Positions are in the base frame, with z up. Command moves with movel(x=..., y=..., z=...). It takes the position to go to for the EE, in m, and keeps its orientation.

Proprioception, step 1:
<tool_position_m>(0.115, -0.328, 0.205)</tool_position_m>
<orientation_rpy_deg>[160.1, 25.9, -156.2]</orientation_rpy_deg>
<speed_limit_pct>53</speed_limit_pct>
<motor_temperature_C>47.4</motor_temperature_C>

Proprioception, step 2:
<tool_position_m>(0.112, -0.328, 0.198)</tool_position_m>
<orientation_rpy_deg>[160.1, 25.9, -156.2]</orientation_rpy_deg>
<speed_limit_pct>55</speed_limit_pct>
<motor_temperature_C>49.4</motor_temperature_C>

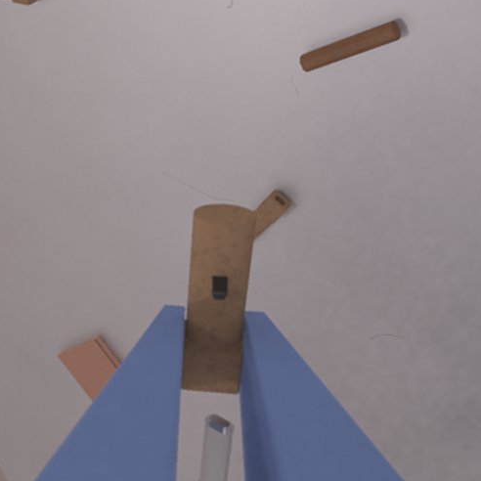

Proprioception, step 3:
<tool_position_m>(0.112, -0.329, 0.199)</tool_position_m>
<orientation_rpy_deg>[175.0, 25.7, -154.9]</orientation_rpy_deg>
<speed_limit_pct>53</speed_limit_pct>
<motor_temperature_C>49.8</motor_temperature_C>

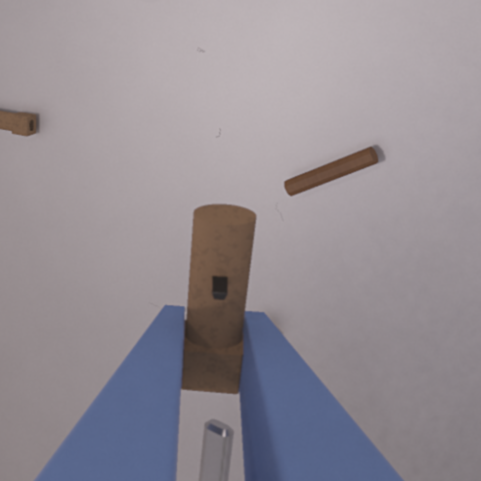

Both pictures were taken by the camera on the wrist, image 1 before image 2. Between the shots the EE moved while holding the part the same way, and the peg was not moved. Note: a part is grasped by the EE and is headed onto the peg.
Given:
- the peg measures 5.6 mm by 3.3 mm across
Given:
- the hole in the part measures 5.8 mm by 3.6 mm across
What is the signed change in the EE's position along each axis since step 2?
(0.000, -0.001, 0.001)
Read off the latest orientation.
[175.0, 25.7, -154.9]
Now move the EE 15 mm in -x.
movel(x=0.097, y=-0.329, z=0.199)
